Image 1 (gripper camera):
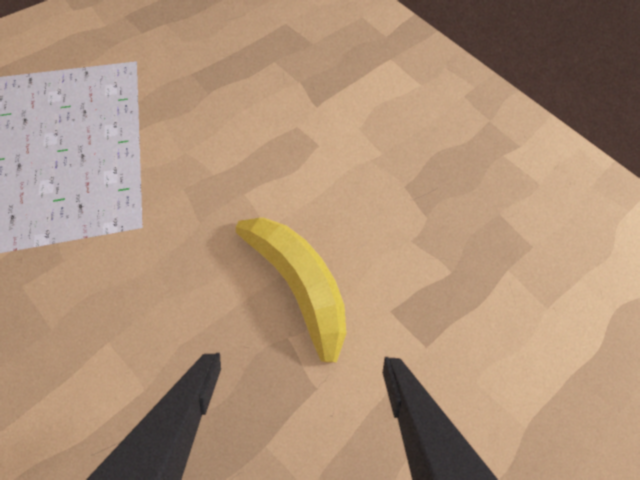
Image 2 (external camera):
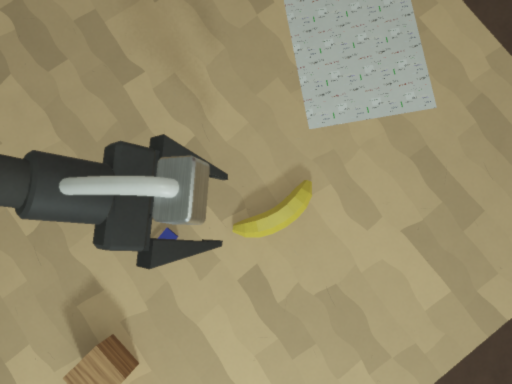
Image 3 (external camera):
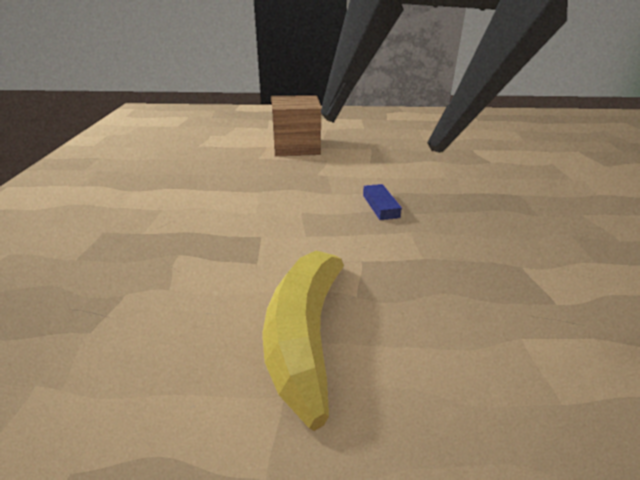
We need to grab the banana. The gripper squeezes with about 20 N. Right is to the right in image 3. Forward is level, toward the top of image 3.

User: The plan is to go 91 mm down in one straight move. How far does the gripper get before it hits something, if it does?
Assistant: All the way
